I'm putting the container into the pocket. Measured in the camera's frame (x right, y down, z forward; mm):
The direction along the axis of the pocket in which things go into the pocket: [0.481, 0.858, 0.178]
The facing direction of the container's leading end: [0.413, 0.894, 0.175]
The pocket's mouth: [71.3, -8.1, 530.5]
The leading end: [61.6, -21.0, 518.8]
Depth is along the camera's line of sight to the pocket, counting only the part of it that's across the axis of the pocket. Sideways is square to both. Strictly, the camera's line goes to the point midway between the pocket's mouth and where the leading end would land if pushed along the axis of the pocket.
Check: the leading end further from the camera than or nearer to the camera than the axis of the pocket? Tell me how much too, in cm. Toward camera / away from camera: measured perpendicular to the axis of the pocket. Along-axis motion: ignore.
0.89 cm nearer
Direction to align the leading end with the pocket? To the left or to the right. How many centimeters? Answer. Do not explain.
0.11 cm right
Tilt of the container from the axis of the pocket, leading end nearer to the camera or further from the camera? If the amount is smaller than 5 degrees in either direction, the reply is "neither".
neither
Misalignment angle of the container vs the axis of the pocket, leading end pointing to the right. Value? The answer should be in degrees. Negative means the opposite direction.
-4
